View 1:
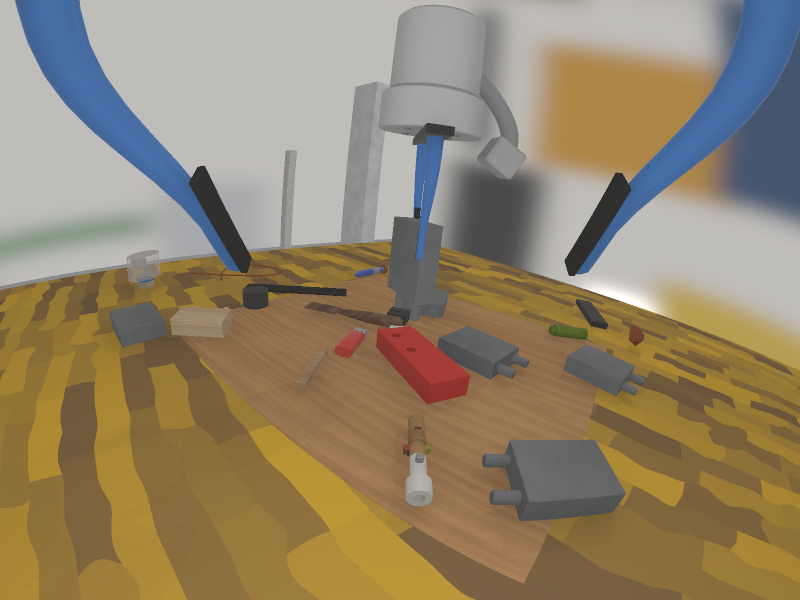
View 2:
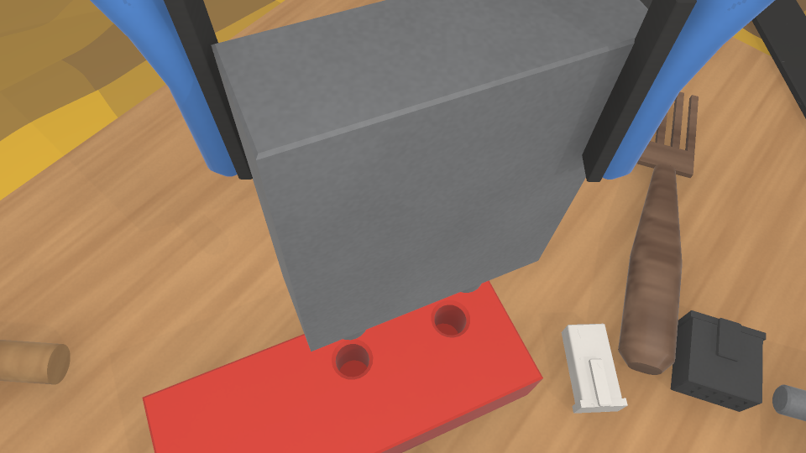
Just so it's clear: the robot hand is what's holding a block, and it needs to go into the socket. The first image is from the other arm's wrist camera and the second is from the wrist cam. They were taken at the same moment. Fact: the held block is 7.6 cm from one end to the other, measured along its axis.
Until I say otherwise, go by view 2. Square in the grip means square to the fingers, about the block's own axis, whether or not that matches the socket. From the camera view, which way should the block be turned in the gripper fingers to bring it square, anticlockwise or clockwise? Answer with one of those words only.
clockwise

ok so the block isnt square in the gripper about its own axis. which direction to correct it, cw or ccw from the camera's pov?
cw

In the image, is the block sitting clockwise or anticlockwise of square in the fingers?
anticlockwise
